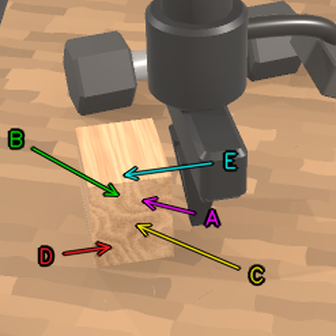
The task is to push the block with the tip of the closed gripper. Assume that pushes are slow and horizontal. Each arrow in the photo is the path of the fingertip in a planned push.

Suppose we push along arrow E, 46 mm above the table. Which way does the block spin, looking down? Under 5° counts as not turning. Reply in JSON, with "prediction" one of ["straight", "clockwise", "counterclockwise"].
{"prediction": "straight"}
